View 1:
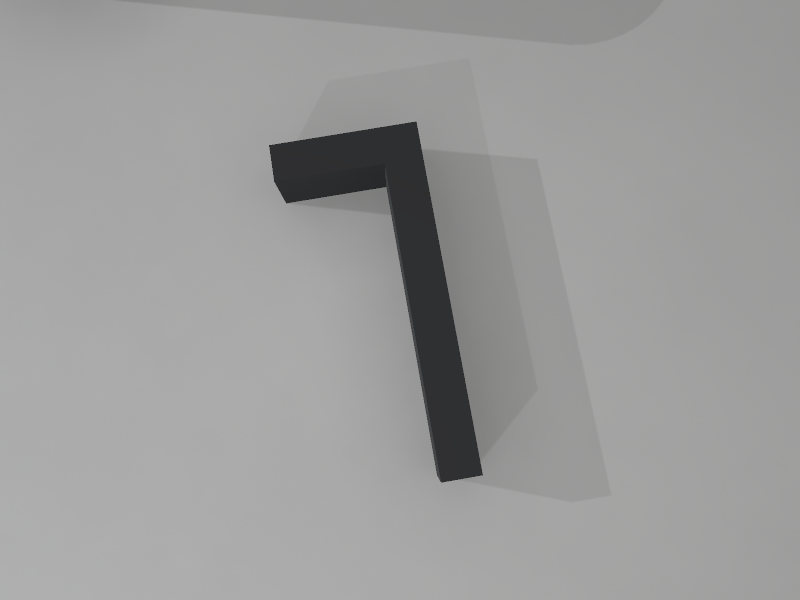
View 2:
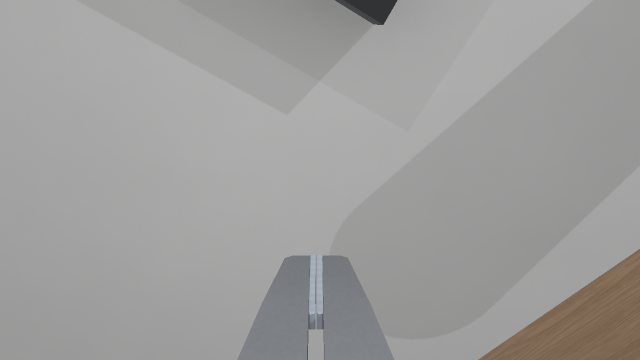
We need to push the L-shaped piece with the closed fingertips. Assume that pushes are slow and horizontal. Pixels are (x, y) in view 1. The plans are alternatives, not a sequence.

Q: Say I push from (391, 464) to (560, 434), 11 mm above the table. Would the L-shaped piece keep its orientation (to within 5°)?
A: No

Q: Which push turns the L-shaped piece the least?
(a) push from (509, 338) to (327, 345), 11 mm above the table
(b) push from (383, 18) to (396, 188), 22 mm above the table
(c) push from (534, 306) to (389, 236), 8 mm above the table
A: (b)

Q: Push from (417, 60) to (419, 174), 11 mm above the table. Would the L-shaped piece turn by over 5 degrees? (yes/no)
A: no

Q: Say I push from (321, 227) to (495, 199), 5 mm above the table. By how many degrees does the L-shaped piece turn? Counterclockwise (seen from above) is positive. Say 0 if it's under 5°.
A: -34

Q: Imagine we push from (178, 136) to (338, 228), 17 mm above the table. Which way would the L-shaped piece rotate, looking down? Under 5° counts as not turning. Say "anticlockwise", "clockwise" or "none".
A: none

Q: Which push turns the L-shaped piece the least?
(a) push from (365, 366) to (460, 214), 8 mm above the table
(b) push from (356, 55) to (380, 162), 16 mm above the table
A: (b)

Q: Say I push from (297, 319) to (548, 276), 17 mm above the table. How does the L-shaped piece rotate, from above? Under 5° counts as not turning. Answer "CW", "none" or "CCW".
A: CCW

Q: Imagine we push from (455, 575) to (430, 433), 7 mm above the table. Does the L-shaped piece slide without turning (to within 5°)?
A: Yes.

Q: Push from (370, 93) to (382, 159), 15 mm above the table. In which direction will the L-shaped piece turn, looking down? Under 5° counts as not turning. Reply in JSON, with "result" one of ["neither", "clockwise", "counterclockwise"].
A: {"result": "neither"}

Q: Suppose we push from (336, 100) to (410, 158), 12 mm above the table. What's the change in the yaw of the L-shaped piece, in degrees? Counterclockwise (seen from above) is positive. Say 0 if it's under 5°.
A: -11

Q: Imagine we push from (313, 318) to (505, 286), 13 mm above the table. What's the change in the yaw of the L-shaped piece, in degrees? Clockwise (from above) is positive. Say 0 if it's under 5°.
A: -31

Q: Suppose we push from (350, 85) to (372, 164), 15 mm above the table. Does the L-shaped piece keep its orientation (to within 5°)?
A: Yes.
